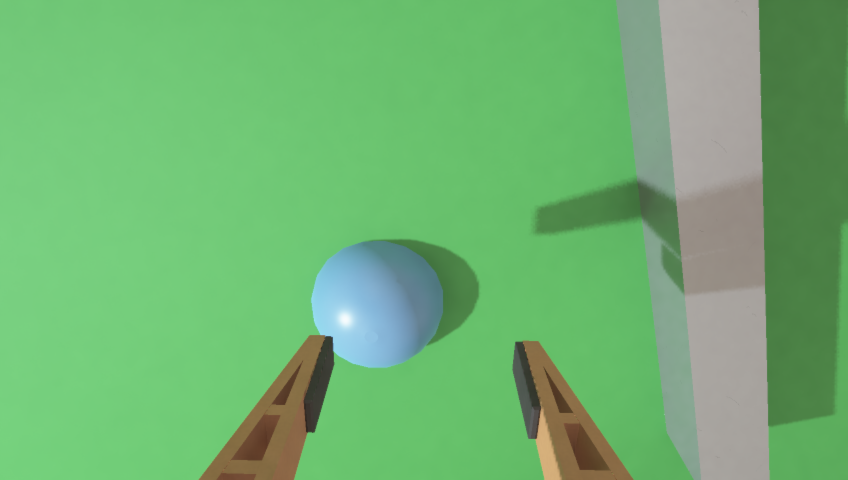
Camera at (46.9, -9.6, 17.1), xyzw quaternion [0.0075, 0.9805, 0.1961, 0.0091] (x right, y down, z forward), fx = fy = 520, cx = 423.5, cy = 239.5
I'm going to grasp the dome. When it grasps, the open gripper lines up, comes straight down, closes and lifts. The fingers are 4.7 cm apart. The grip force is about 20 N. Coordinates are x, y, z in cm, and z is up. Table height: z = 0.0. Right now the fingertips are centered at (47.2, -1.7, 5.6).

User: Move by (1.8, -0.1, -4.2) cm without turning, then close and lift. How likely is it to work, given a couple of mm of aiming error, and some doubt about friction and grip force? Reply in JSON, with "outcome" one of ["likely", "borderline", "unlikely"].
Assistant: {"outcome": "unlikely"}

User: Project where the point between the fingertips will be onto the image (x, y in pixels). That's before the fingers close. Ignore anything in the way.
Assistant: (371, 277)

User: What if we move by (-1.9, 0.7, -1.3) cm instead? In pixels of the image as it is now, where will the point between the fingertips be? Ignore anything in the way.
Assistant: (490, 346)

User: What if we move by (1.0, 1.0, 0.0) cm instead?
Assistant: (387, 382)

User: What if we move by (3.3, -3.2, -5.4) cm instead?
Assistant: (326, 177)

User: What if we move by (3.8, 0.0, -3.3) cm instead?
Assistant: (307, 293)
